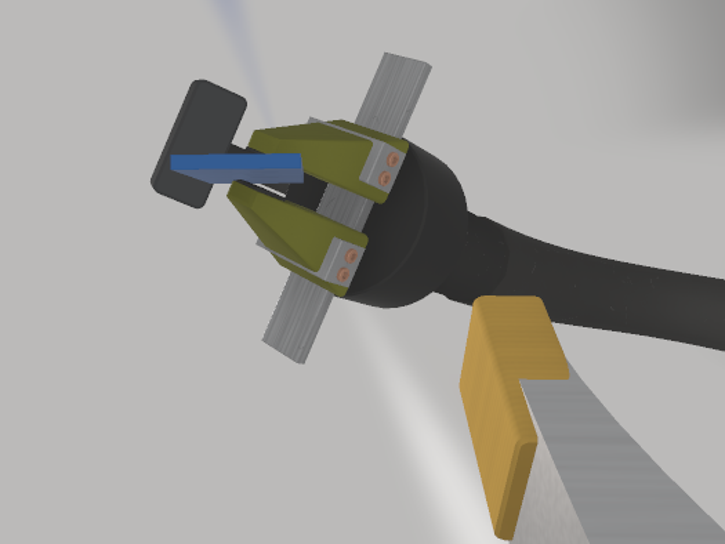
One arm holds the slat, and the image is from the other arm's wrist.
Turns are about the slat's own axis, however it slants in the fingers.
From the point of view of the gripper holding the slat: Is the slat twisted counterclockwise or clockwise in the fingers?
Clockwise
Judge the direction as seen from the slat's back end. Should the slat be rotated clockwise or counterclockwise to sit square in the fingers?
Counterclockwise
